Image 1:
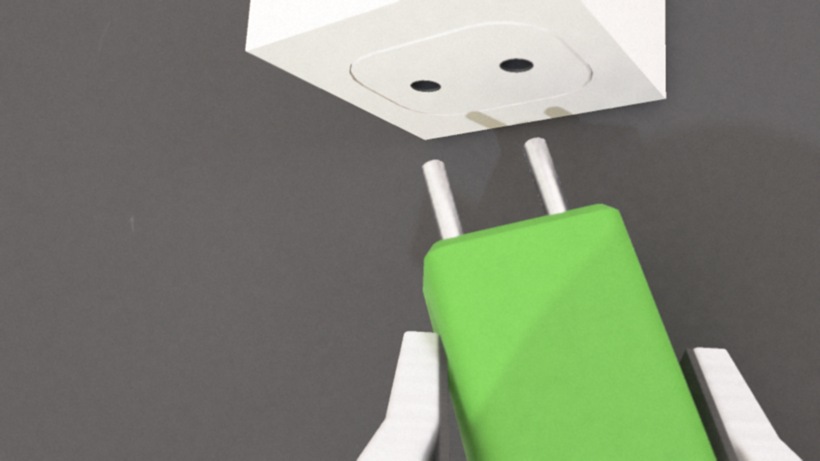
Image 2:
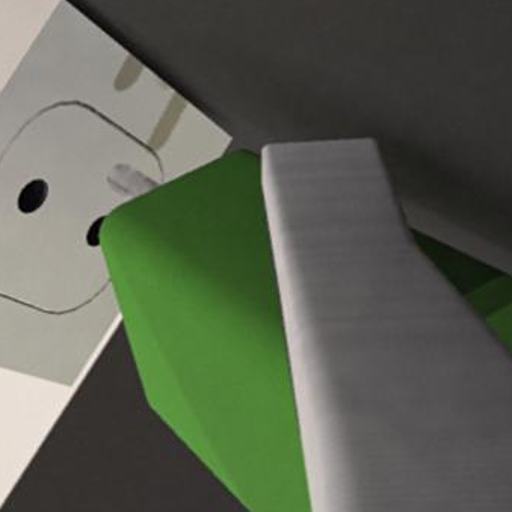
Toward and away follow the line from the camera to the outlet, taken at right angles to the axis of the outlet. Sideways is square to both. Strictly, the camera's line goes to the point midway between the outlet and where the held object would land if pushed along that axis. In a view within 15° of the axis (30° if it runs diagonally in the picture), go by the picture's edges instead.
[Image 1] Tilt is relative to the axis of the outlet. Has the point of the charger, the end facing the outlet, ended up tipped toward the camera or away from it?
Away from it

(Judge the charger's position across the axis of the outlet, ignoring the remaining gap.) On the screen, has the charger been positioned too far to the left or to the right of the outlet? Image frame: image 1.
It has been positioned too far to the right.

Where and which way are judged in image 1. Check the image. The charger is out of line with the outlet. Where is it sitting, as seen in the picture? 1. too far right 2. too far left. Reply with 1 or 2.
1

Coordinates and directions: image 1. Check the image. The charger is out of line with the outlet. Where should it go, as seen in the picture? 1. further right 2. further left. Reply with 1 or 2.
2

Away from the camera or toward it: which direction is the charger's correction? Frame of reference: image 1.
Toward the camera.

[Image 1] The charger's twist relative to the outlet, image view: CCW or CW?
CW

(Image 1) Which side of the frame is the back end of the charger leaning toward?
Right
